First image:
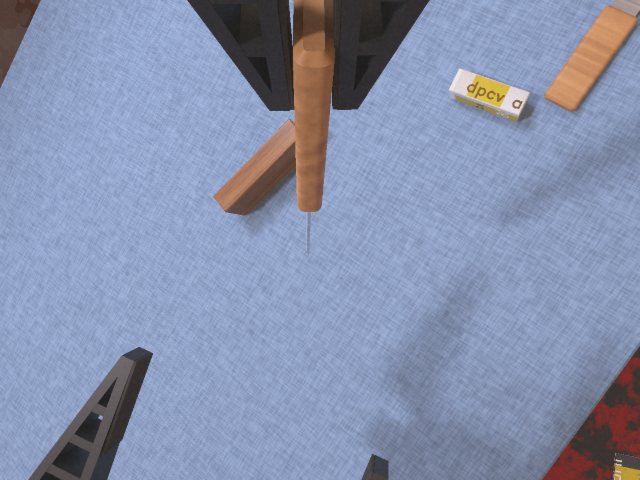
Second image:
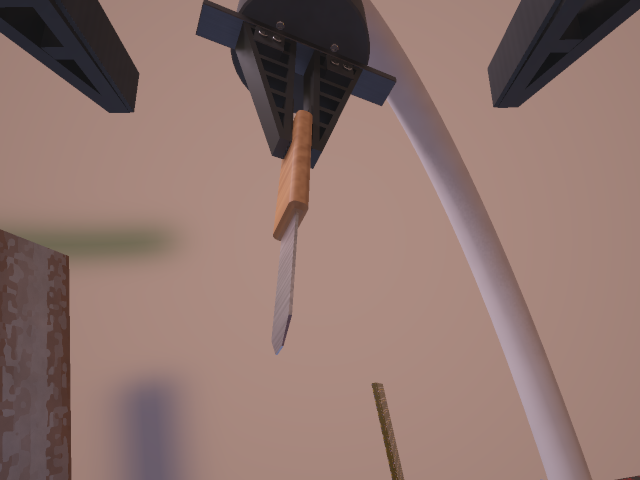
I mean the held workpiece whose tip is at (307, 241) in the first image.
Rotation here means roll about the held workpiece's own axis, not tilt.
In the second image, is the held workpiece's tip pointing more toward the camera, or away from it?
toward
